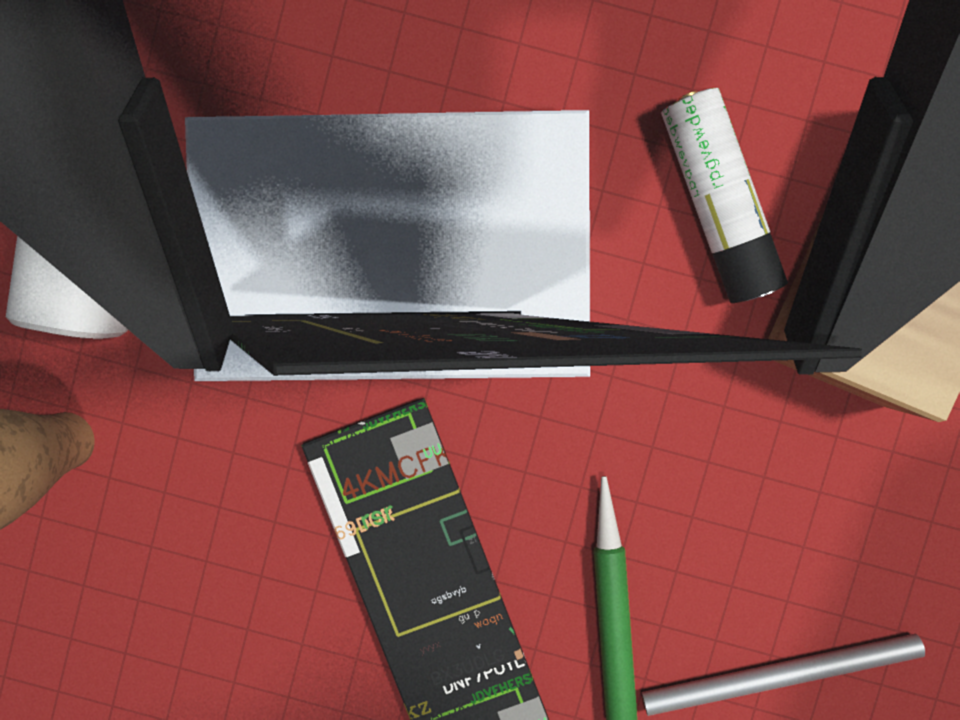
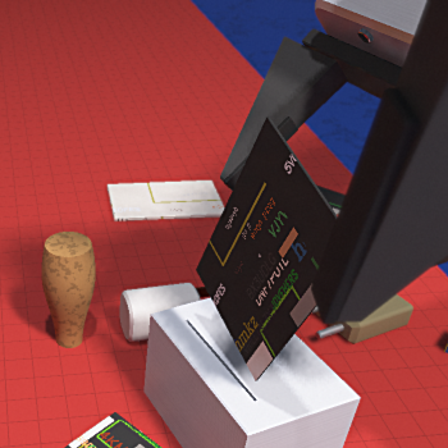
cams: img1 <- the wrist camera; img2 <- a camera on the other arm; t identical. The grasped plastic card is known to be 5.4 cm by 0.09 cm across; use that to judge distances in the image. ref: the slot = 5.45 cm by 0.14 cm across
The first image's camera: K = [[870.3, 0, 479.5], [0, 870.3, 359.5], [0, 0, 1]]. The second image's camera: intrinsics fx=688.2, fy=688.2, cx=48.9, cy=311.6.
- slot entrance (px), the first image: (382, 315)
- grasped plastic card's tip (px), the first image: (368, 317)
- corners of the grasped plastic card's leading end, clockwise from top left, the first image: (215, 315), (504, 313), (504, 318), (216, 320)
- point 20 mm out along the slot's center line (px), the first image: (367, 317)
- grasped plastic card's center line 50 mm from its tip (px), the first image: (463, 334)
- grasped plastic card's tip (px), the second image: (225, 323)
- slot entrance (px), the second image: (218, 357)
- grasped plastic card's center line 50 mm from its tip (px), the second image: (268, 250)
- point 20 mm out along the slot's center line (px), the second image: (225, 320)
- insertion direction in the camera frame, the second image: [0.03, 0.78, 0.62]
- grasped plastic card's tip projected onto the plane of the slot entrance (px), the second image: (219, 357)
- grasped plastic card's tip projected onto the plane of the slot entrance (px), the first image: (382, 315)
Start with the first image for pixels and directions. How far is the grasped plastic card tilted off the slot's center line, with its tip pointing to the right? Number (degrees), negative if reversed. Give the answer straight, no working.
-21
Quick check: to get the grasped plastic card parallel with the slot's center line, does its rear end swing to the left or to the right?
left
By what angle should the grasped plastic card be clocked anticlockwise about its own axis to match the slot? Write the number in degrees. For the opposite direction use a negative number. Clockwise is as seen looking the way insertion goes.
1
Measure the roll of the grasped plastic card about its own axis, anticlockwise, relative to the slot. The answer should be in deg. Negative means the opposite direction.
-1
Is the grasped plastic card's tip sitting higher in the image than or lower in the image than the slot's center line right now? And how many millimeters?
higher, 0.1 mm
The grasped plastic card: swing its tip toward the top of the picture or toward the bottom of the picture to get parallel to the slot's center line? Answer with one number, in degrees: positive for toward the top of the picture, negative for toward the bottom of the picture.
-1
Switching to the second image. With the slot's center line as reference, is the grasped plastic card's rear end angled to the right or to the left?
right
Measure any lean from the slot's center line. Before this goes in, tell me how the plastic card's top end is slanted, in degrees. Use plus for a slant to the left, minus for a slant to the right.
-12°
